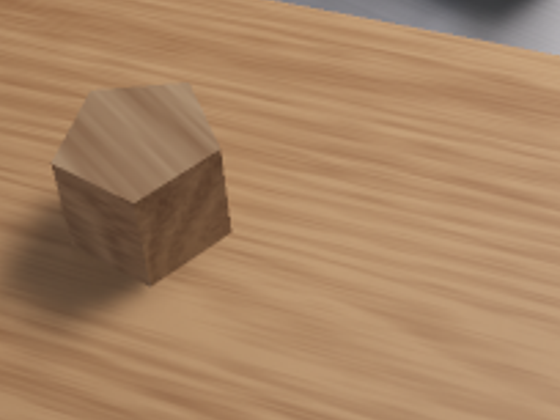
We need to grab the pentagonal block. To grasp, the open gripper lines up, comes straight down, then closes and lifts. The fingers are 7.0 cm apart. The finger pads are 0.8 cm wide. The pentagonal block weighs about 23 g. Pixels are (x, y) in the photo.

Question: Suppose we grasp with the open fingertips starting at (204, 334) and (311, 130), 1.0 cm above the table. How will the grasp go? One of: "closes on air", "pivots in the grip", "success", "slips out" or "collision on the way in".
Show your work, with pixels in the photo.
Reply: Way in: clear.
Between the pads: nothing. They close 0.6 cm to the side of it.
Answer: closes on air
